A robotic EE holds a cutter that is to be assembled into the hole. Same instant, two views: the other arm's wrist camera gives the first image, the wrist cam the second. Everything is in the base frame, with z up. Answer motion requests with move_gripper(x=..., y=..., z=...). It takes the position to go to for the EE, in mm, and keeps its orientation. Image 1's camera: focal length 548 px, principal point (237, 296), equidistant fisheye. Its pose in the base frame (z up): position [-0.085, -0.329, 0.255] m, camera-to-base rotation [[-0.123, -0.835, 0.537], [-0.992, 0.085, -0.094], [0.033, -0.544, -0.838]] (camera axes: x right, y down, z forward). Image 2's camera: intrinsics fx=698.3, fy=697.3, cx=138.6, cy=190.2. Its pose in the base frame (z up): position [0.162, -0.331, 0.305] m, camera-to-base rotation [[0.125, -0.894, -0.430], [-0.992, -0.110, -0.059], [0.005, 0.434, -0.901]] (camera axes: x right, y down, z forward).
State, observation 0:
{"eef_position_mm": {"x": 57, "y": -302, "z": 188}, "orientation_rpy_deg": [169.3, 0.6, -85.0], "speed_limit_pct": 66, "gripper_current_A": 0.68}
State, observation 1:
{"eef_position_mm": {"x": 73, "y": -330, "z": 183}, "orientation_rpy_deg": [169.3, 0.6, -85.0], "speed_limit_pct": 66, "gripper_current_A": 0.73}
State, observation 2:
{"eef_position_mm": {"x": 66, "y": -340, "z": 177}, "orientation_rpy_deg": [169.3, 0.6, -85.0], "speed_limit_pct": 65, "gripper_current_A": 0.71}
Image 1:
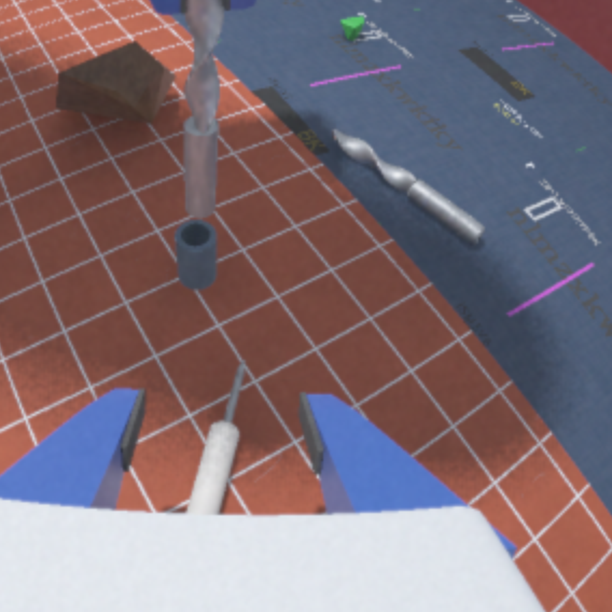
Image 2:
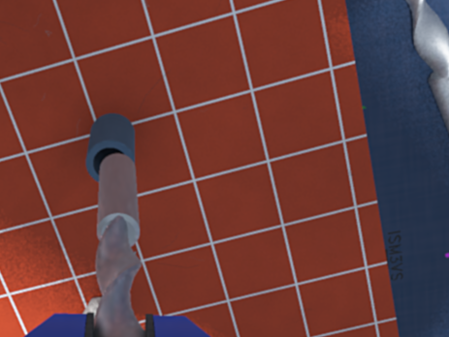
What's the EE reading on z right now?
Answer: 177
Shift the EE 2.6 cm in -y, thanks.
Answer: move_gripper(x=66, y=-366, z=177)
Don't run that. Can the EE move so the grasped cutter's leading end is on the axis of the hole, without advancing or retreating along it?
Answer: move_gripper(x=62, y=-338, z=177)
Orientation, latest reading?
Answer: [169.3, 0.6, -85.0]
